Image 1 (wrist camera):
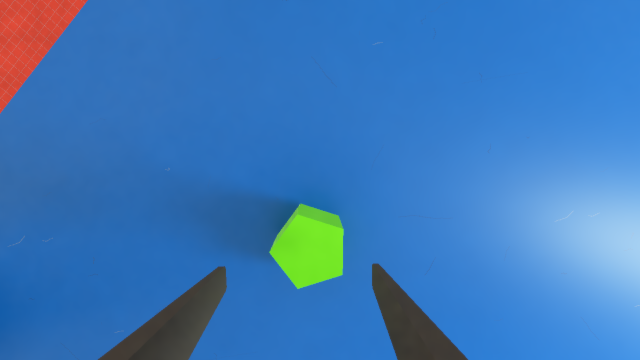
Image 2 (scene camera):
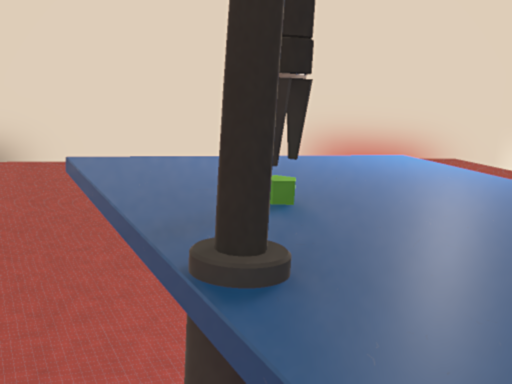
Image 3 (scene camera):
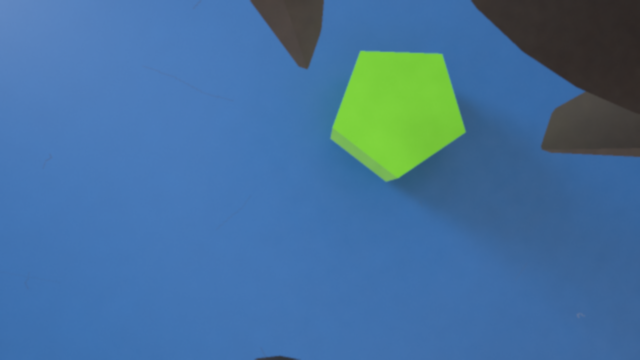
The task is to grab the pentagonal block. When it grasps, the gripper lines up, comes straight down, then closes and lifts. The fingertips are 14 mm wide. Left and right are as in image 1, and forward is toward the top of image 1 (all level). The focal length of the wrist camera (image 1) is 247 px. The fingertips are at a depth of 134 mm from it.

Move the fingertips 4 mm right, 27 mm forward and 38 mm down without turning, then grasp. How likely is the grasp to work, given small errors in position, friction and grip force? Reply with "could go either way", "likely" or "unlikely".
could go either way
